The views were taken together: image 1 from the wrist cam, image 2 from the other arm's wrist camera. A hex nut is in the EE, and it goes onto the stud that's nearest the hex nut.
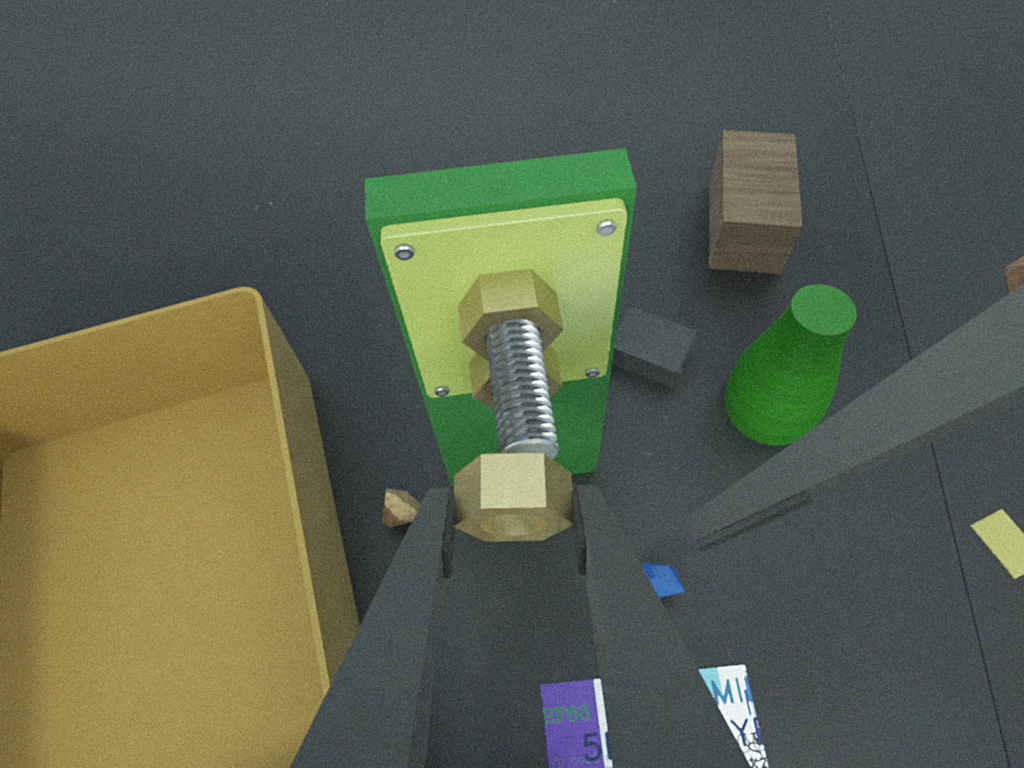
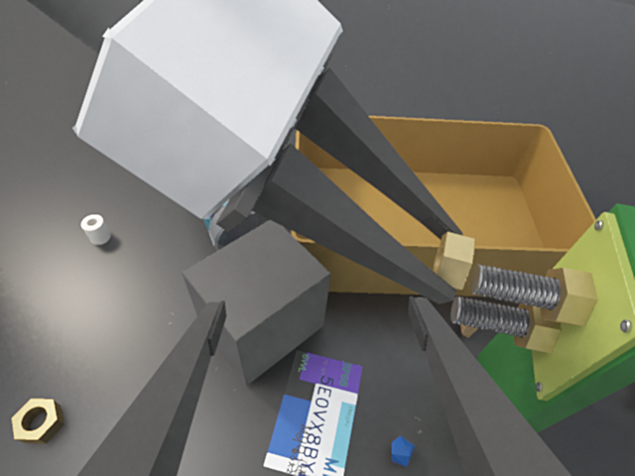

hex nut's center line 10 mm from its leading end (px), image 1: (513, 511)
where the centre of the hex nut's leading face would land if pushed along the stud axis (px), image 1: (510, 452)
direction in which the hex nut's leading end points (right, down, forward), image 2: [0.96, 0.26, -0.14]
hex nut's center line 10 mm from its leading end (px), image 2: (445, 259)

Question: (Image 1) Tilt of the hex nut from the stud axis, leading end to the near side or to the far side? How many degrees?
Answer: near side, 0.8 deg
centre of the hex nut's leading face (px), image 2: (465, 265)

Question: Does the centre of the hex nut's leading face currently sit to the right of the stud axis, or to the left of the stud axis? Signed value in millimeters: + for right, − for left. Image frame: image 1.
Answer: -4.9
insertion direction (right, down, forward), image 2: [0.98, 0.19, -0.07]

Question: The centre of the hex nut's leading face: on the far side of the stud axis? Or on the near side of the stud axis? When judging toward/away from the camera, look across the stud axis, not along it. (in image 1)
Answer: near side

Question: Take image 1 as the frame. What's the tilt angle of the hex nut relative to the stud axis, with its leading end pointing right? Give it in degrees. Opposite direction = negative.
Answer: 5.7

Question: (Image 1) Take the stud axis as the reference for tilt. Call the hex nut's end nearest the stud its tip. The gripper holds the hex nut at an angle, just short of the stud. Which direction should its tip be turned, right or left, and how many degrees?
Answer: Left, 5.7 degrees
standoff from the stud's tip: 5.7 mm
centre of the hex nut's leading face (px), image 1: (512, 473)
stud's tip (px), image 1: (529, 455)
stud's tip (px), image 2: (475, 278)
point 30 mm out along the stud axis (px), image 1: (545, 569)
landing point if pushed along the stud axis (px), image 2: (477, 267)

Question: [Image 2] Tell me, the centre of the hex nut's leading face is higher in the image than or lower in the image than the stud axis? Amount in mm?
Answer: higher, 5.9 mm
